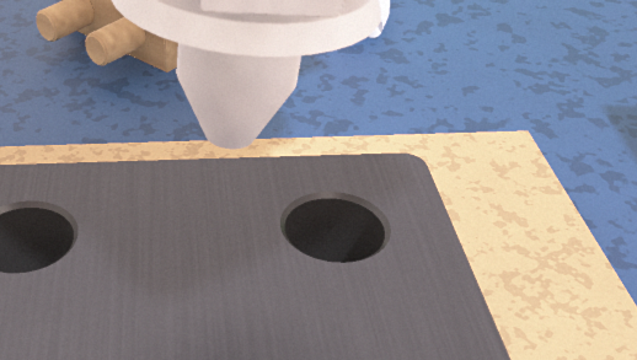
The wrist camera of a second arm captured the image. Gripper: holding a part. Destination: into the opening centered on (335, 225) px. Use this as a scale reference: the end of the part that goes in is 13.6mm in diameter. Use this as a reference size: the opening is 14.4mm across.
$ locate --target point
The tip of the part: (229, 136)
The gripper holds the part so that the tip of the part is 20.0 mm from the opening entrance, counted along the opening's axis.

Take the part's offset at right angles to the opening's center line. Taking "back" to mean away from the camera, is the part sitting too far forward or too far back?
too far forward

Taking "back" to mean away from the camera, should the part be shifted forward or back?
back

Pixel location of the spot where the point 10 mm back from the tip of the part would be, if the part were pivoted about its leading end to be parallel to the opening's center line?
(232, 59)

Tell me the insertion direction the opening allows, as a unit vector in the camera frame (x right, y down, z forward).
[0.01, 0.70, 0.71]

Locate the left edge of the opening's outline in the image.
(285, 221)

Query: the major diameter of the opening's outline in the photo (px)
101 px

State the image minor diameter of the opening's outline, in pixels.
63 px

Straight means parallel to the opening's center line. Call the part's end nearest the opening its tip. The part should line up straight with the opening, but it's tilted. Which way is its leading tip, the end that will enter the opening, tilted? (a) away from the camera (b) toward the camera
b

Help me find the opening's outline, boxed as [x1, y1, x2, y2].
[285, 194, 385, 259]

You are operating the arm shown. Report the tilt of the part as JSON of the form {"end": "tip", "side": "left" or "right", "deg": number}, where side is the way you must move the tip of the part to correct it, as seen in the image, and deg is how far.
{"end": "tip", "side": "right", "deg": 4}

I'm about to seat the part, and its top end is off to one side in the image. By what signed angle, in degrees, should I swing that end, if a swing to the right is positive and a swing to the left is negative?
-4°

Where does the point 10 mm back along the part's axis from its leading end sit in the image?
(238, 57)

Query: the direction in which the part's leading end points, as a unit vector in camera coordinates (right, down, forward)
[-0.06, 0.74, 0.67]
